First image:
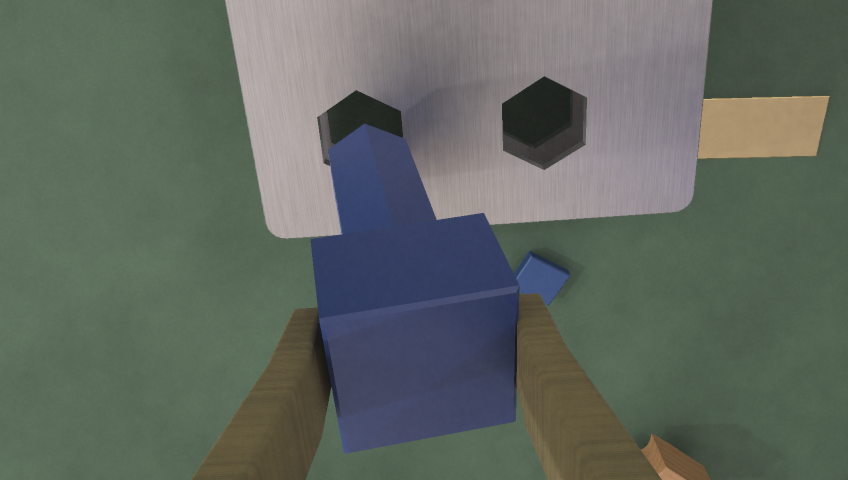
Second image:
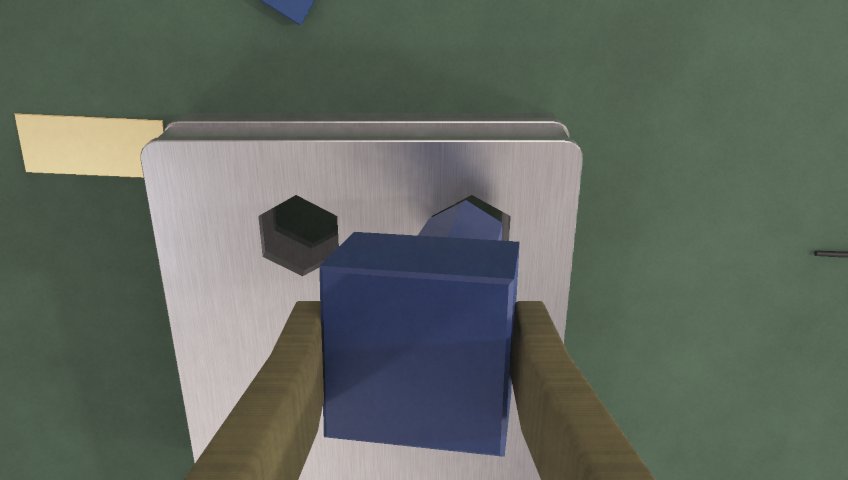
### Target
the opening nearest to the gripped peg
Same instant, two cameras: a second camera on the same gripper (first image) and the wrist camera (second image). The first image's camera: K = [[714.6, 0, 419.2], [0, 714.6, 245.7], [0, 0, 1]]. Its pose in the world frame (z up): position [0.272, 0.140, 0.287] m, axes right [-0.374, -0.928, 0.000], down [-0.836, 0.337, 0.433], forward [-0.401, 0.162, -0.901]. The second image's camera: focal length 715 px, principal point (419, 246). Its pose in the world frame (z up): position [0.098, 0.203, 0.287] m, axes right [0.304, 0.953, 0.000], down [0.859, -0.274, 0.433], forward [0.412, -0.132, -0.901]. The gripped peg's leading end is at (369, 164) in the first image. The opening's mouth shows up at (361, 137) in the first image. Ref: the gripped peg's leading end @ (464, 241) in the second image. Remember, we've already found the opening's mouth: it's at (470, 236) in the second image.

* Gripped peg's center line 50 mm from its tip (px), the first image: (391, 247)
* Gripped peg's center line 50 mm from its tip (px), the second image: (444, 288)
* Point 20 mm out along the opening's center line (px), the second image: (474, 260)
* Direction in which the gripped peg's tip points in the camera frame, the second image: [0.17, -0.27, 0.95]
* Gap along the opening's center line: 15 mm
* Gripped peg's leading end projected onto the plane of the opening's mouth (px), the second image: (462, 224)
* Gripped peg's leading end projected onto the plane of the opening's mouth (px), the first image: (371, 150)
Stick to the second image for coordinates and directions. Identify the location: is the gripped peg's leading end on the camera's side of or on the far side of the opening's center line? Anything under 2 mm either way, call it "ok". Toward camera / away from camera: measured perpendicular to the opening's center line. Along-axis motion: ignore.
Camera's side
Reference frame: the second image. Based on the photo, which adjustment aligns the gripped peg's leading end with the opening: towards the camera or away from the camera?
Away
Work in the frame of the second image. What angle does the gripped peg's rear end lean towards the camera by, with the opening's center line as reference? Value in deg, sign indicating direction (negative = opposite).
+11
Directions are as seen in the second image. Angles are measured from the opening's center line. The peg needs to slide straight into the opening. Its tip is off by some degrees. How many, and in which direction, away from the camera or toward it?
11 degrees, away from the camera.
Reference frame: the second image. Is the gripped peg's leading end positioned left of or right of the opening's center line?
Left
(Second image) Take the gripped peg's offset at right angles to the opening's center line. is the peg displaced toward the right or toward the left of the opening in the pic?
toward the left
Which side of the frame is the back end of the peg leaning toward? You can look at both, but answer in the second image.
Left
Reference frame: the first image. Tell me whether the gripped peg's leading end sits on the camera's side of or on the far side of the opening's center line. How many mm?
Far side, 4 mm
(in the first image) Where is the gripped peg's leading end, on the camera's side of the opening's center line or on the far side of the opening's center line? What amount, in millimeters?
Far side, 4 mm
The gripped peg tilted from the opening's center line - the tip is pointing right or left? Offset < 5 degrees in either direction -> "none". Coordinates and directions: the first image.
Left
